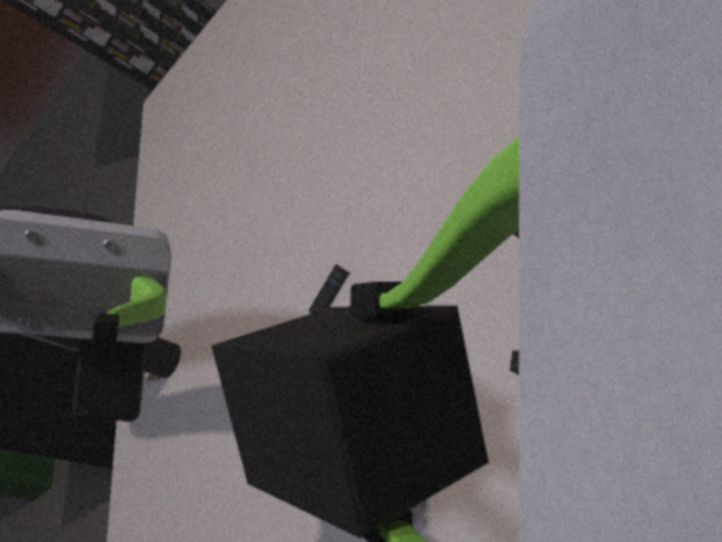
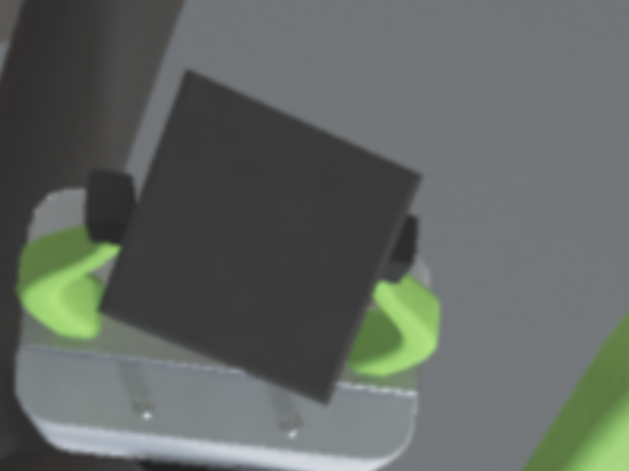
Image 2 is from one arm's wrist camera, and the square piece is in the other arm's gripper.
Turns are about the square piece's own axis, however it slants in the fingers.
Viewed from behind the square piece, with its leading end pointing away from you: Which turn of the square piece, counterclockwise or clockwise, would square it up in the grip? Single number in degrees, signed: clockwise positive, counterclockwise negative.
+15
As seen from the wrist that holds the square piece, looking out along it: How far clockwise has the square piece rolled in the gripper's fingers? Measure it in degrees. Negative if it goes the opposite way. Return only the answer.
-15
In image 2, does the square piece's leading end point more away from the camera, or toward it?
toward
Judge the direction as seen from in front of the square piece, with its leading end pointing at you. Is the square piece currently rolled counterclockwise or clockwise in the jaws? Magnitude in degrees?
15° clockwise
